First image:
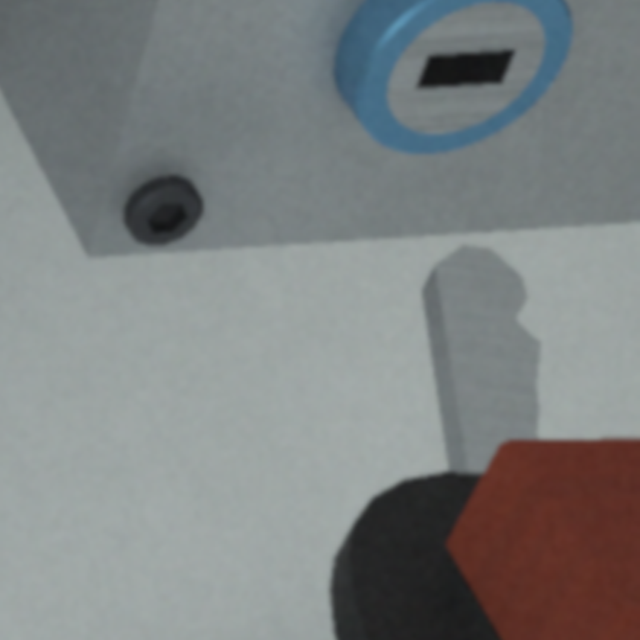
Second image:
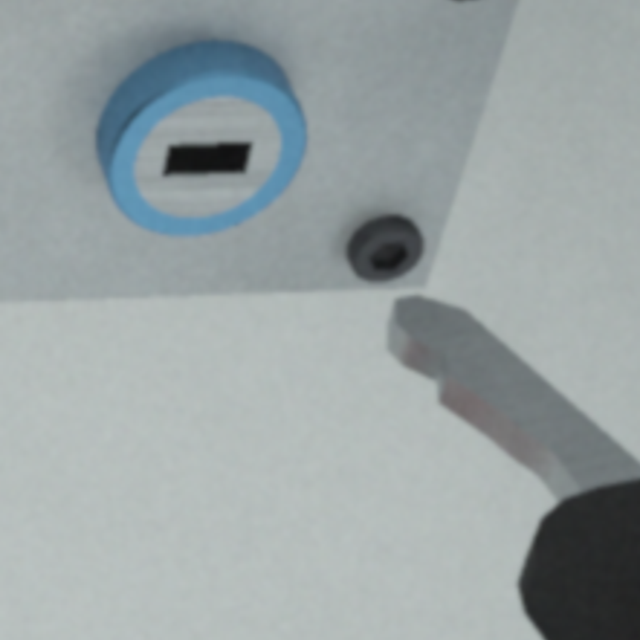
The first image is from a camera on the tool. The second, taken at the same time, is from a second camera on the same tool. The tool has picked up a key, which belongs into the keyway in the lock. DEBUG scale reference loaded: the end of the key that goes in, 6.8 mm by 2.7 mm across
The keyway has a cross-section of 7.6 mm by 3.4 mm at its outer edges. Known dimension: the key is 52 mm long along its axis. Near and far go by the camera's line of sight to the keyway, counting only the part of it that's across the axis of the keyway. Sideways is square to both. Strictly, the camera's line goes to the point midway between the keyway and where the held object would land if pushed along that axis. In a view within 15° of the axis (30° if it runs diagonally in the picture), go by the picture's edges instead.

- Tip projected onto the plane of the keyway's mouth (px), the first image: [346, 91]
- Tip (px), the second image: [401, 310]
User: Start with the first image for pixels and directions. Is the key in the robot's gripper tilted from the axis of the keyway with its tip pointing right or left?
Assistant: Right
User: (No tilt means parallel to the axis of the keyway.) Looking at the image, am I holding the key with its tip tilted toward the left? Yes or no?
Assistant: No
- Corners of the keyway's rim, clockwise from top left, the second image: [168, 144], [253, 140], [245, 172], [161, 175]
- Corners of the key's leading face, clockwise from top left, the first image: [463, 244], [490, 248], [476, 274], [449, 270]
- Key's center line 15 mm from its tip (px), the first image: [492, 387]
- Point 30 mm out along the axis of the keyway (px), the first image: [633, 274]
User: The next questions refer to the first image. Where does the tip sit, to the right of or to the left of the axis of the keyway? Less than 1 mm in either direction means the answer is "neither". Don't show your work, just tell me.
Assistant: Left
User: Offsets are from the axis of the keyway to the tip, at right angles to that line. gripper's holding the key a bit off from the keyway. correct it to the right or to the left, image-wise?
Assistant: to the right
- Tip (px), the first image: [469, 259]
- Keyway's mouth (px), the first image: [465, 69]
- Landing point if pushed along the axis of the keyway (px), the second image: [320, 140]
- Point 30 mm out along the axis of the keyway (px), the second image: [292, 368]
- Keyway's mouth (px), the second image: [207, 158]
